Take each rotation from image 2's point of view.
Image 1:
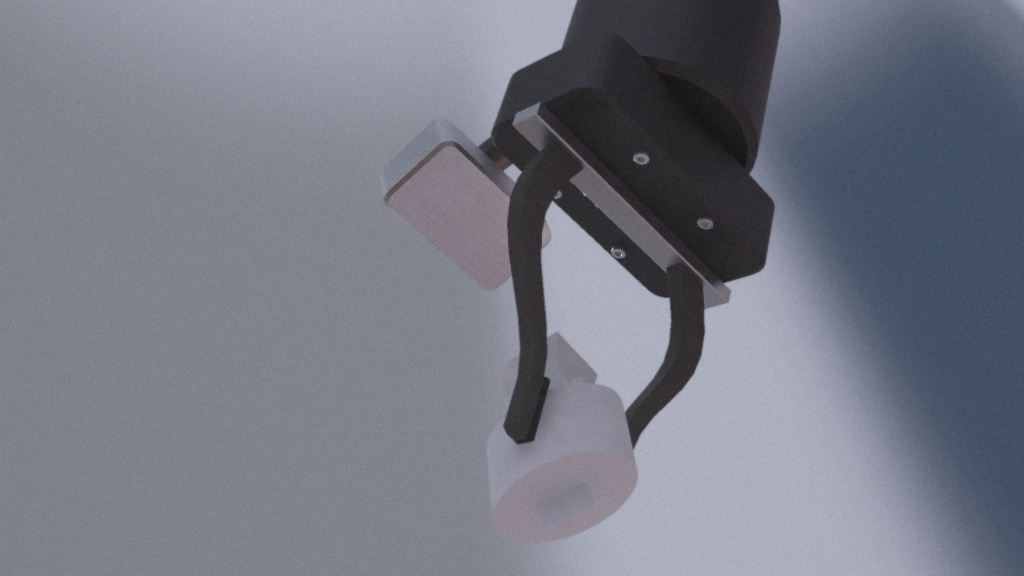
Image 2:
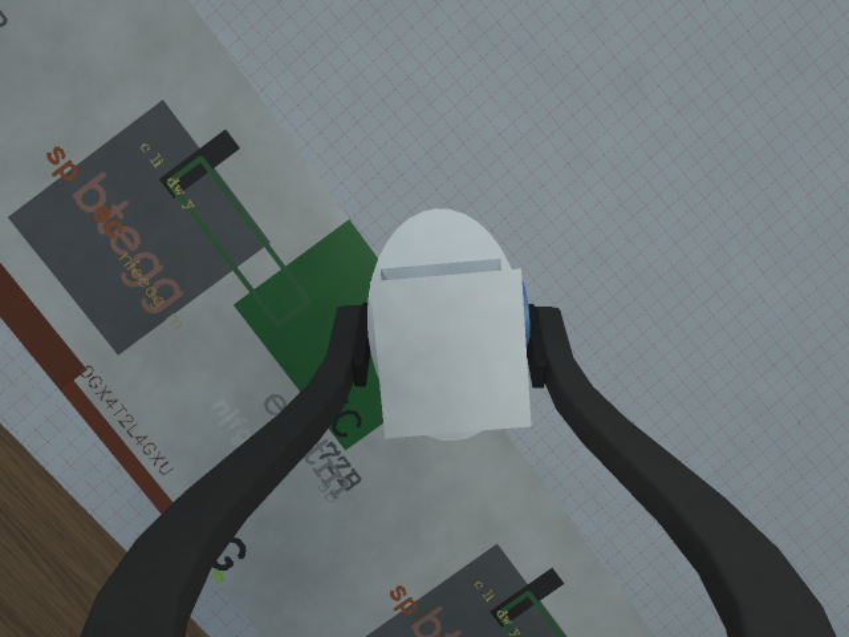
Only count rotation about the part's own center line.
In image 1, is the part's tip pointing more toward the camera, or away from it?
Toward
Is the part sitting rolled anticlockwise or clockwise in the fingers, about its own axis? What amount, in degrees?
Anticlockwise, 5 degrees
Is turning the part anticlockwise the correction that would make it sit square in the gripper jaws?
No
